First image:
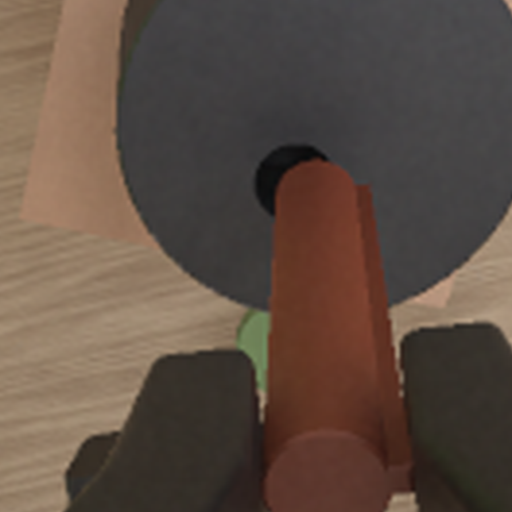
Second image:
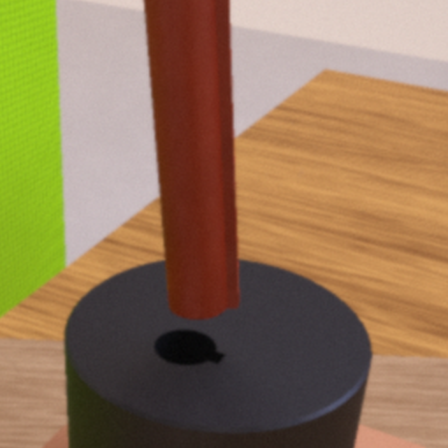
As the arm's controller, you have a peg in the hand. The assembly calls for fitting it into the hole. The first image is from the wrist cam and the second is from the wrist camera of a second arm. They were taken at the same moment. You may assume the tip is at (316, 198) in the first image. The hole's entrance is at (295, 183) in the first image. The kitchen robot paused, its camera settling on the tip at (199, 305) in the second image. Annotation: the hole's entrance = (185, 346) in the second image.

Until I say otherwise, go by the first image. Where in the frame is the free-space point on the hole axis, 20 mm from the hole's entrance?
(311, 232)

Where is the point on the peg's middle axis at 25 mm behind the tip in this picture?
(319, 264)

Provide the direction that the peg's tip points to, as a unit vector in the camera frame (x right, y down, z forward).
[-0.01, -0.40, 0.92]

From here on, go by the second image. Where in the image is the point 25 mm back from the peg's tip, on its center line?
(191, 179)

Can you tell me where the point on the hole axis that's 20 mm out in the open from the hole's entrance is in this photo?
(190, 255)

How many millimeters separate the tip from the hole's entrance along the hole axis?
9.3 mm

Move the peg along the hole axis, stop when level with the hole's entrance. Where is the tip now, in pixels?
(196, 346)

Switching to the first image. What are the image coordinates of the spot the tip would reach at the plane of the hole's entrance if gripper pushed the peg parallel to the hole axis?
(309, 177)

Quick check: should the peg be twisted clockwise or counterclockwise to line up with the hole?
clockwise

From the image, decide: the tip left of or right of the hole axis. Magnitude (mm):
2.2 mm right

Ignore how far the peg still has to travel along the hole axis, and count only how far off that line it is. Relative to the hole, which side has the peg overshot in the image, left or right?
Right

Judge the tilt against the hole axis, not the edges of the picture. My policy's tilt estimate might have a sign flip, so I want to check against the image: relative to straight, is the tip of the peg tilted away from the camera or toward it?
The tip is tilted away from the camera.

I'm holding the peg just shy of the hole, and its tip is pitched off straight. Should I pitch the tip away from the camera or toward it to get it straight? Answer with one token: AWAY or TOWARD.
TOWARD
